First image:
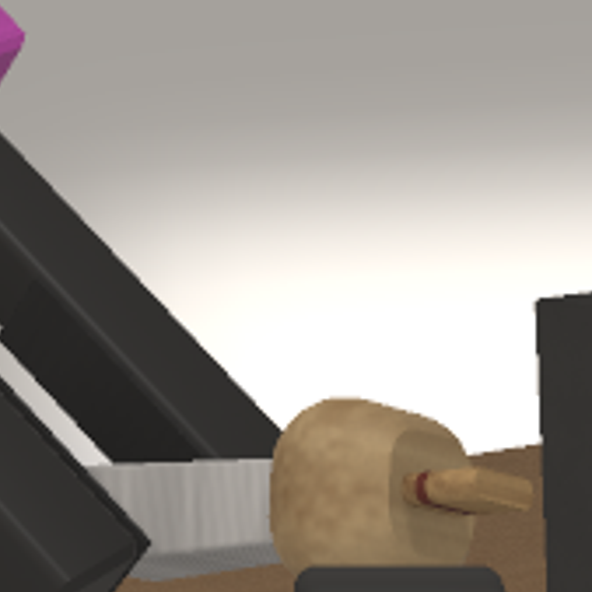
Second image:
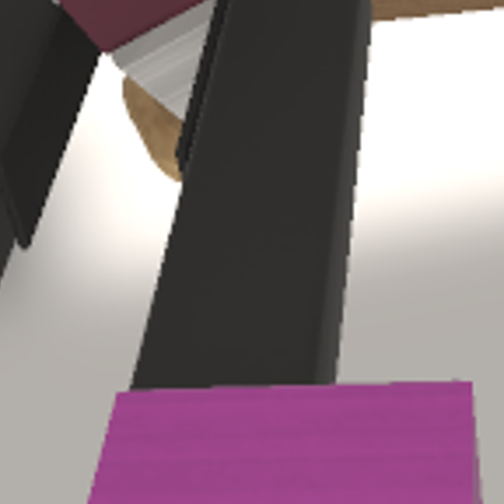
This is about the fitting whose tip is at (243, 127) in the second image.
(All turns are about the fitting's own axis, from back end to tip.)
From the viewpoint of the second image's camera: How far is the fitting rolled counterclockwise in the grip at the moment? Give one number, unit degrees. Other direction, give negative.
29
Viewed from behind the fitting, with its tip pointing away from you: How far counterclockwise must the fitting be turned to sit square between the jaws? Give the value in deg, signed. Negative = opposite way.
-29
